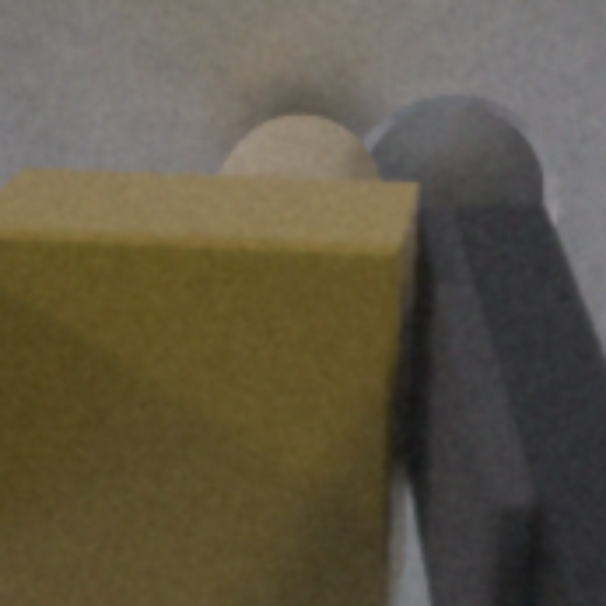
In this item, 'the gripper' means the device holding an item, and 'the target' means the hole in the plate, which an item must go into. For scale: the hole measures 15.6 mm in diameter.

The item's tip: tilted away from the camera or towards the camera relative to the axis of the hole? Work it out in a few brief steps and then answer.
Tip at [303, 190]
50 mm back along its center line: [221, 356]
If it were straight, that would be at [287, 414]
The difference has a component of 58.4 px towards the camera
At about 14.98 px/mm, that's 58.4 / 14.98 = 3.9 mm
Its tail end leans asin(3.9 / 50) = 4° that way, so its tip points away from the camera
Answer: Away
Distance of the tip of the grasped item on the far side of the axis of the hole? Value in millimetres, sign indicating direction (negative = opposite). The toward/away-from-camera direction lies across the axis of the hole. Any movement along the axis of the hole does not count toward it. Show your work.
Tip at [303, 190], hole at [451, 198]
Gap along the axis ≈ 4.0 mm
Pushed straight in, it lands at [304, 176]
Its miss has a component of 27.6 px towards the camera
Scale that way ≈ 11.49 px/mm
Offset = 27.6 / 11.49 = 2.4 mm
Answer: -2.4
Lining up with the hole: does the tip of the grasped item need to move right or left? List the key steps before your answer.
Tip at [303, 190], hole at [451, 198]
Gap along the axis ≈ 4.0 mm
Pushed straight in, it lands at [304, 176]
Its miss has a component of 146.8 px left
Scale that way ≈ 11.98 px/mm
Offset = 146.8 / 11.98 = 12.3 mm
Answer: Right
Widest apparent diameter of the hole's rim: 188 px
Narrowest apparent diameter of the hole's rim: 177 px
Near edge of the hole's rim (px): [449, 108]
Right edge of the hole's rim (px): [545, 195]
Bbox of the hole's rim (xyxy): [358, 108, 545, 287]
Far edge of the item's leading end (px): [305, 249]
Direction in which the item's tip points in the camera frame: [0.15, -0.27, 0.95]
